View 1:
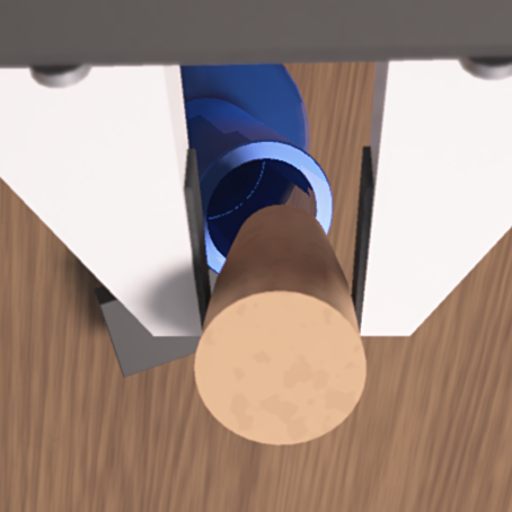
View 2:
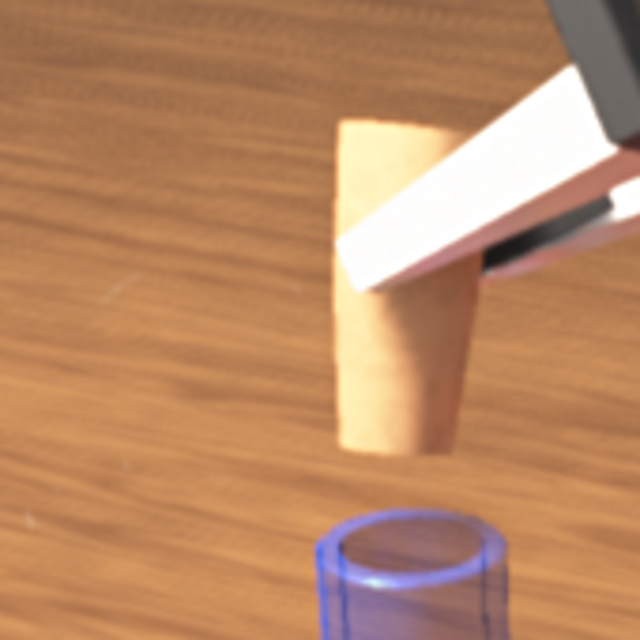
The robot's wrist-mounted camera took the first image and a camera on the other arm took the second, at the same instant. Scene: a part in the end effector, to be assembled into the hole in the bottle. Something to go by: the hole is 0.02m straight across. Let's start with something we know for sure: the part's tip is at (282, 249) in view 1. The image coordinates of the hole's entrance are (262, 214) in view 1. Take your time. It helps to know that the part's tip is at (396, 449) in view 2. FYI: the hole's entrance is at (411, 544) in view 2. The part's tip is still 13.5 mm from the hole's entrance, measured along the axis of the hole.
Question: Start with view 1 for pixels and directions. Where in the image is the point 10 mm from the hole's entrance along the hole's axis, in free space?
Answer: (279, 231)

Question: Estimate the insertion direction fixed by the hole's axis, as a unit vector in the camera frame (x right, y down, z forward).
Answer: [-0.26, -0.35, 0.90]

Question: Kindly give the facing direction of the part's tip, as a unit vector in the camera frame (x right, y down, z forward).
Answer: [0.05, -0.38, 0.92]

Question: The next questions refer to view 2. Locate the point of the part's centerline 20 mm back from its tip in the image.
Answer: (406, 301)

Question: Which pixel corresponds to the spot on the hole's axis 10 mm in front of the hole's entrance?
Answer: (408, 477)

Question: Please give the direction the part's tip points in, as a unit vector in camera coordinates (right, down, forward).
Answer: [-0.10, 0.98, 0.19]

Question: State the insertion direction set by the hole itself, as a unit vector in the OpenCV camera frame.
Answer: [-0.03, 0.88, 0.48]

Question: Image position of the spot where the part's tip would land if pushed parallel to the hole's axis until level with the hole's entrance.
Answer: (401, 540)

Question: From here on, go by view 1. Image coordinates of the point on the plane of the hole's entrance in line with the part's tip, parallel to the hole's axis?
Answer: (258, 225)

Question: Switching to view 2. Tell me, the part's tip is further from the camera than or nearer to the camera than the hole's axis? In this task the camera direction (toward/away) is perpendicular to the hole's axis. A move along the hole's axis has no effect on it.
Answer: further

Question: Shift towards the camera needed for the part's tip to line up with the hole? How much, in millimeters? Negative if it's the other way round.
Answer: +1.5

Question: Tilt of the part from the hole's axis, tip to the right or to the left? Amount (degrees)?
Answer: left, 7°

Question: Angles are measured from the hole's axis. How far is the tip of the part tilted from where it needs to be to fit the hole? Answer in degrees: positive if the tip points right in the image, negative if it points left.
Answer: -7°

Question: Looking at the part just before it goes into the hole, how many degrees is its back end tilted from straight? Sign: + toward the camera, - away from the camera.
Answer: -17°

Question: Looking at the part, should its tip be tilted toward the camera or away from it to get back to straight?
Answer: away

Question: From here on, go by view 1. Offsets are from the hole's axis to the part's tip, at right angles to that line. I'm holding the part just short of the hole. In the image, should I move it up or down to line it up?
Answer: up

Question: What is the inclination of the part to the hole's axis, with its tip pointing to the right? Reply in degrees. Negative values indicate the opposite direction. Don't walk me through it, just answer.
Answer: +18
